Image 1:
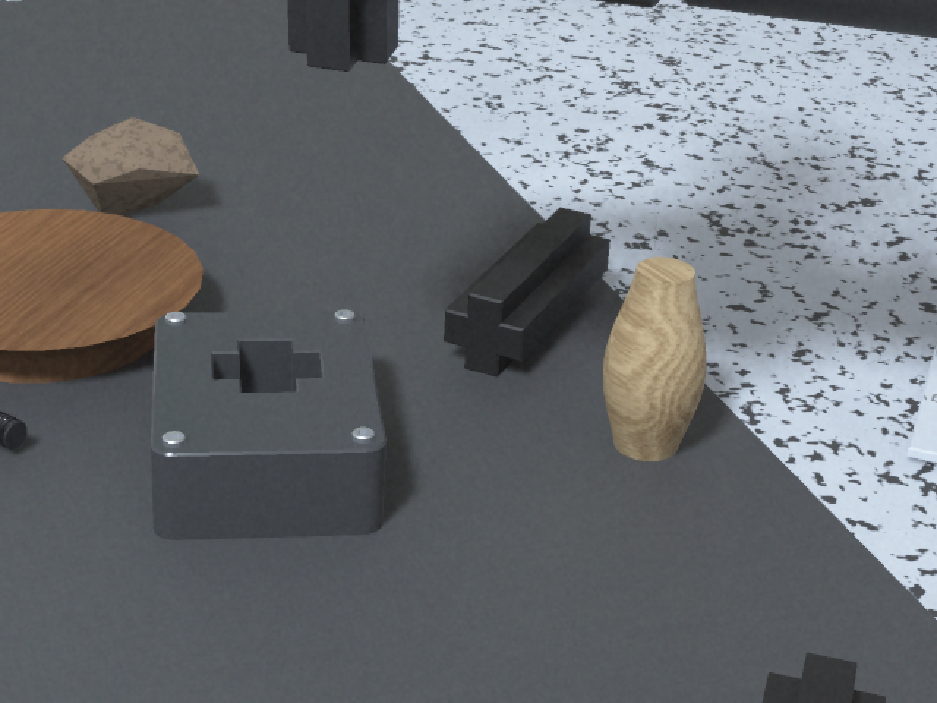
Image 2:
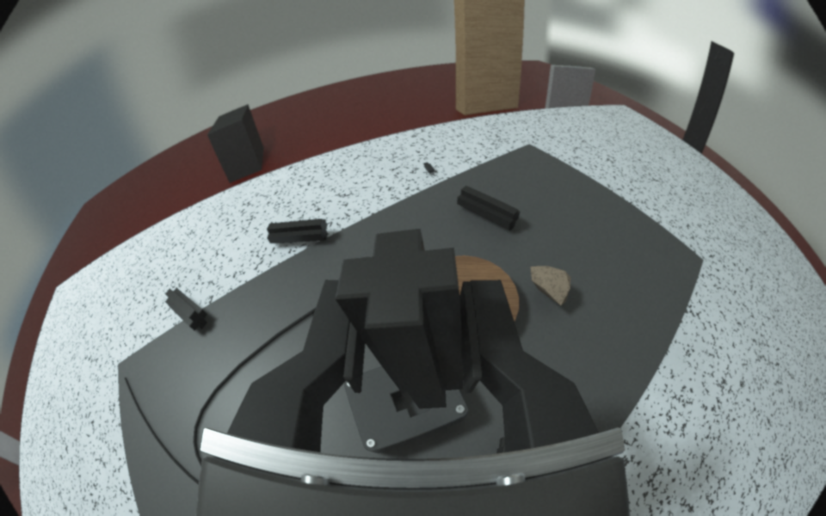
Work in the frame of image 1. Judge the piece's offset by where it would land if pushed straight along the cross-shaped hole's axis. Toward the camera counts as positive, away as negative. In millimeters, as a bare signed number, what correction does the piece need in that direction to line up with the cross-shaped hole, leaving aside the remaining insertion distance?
8.5
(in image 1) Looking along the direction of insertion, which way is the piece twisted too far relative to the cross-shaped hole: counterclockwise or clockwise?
clockwise
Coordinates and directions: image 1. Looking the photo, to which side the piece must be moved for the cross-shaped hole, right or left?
Left
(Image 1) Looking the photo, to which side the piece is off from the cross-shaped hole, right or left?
Right
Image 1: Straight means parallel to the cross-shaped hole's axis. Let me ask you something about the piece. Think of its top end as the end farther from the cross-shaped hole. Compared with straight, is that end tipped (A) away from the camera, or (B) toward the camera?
B
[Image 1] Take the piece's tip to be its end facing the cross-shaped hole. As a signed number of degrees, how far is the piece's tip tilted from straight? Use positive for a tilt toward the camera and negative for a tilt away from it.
-5°
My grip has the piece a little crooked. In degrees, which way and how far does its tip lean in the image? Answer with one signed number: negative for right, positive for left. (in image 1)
-2°
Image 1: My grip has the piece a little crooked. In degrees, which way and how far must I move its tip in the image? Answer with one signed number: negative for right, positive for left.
2°
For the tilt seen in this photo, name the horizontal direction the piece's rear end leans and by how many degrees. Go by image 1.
Left, 2°
